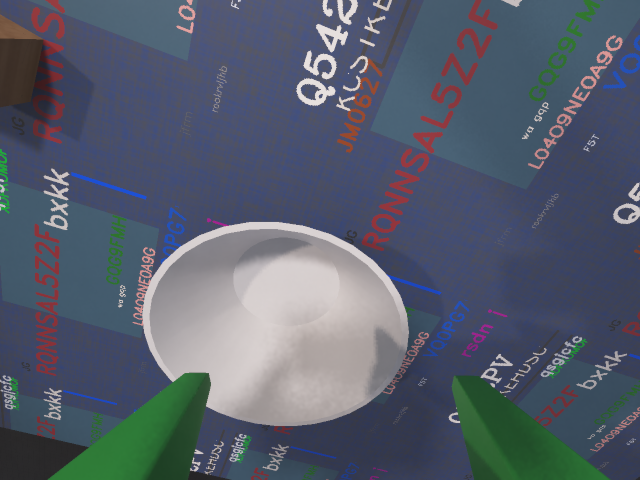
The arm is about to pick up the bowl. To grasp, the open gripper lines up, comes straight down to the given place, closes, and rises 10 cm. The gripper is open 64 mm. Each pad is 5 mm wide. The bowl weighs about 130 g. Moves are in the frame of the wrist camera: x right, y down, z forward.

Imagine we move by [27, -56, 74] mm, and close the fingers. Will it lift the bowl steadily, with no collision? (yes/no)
no
